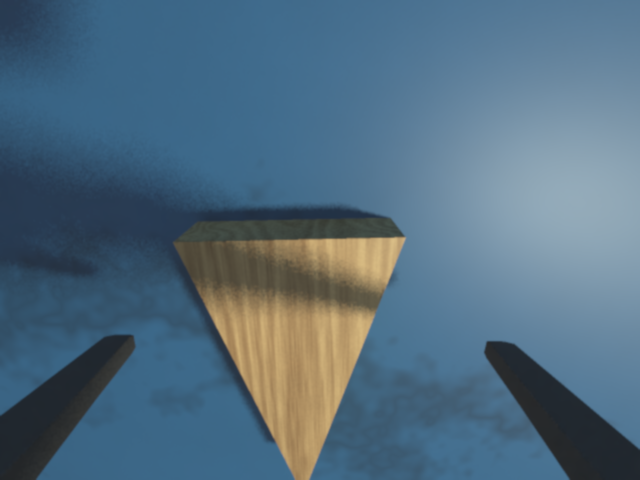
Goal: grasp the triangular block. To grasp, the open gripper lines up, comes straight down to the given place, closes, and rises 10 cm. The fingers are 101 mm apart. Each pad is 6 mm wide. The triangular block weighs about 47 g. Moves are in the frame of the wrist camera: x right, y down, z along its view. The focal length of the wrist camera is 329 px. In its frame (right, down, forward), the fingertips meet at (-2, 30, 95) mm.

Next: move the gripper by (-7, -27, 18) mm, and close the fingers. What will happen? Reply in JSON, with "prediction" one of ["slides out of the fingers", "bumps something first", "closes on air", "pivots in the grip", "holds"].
{"prediction": "holds"}
